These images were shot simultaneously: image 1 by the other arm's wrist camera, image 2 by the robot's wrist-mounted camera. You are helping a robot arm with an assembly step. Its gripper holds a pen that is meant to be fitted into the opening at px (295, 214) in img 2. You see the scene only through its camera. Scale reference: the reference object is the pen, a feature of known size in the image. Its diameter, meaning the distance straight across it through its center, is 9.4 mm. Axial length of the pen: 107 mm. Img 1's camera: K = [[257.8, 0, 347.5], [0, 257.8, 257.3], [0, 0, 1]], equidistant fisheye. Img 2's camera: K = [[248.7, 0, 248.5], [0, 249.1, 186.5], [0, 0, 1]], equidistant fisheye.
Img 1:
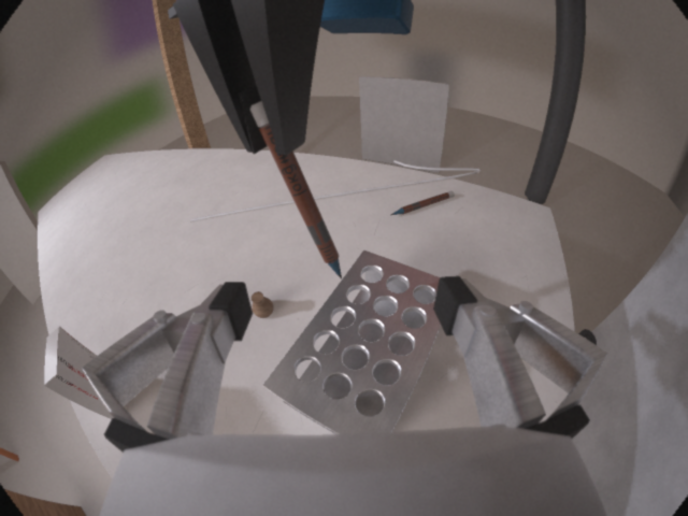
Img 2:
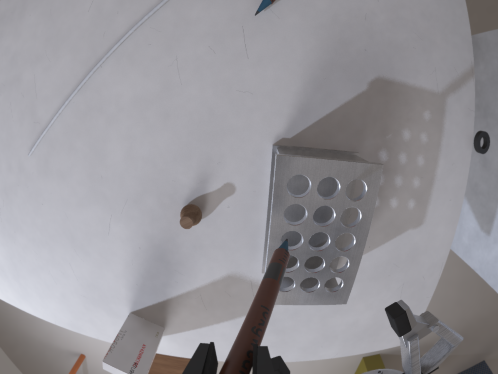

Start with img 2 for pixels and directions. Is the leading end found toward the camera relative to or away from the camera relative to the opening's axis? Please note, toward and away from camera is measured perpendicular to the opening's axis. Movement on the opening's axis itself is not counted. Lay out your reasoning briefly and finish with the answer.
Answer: Img 2: leading end at (287, 239), opening at (295, 214)
Img 1: leading end at (341, 278), opening at (358, 294)
Let g be the gap along the axis, d the offset away from img 2's camera, and s the offset to the right in img 2
s ≈ -9.1 mm
In img 2 it looks 12.7 mm out along the axis: 0.42 g + 0.9 d + 0.06 s = 12.7
In img 1 it looks 10.0 mm out along the axis: 0.58 g - 0.8 d - 0.16 s = 10.0
Solving: g = 21.3 mm, d = 4.8 mm
So: away
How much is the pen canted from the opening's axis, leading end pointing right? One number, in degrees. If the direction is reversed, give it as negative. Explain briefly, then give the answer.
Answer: Leading end at (287, 239)
50 mm back along its center line: (267, 294)
If it were straight, that would be at (296, 293)
The difference has a component of 29.1 px left
At about 2.24 px/mm, that's 29.1 / 2.24 = 13.0 mm
Its tail end leans asin(13.0 / 50) = 15° that way, so its leading end points right
So: 15
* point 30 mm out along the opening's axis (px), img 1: (356, 264)
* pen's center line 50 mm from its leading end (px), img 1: (309, 210)
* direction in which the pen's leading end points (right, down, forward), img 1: [0.30, 0.72, 0.63]
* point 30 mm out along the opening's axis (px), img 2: (302, 235)
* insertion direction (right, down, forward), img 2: [0.05, -0.30, 0.95]
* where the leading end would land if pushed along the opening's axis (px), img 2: (284, 224)
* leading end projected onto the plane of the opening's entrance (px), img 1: (343, 298)
